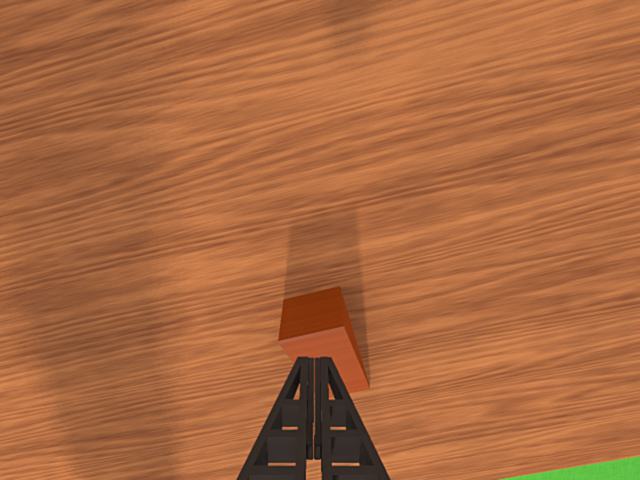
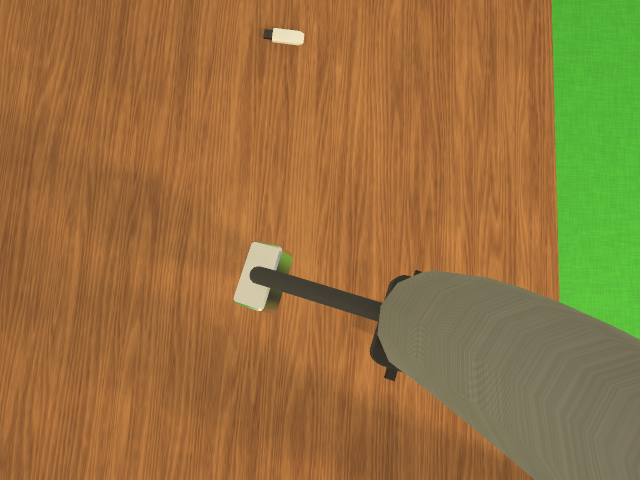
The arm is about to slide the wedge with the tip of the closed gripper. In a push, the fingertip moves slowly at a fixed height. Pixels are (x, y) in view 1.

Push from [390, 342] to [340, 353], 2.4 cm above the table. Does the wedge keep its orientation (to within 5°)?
Yes.
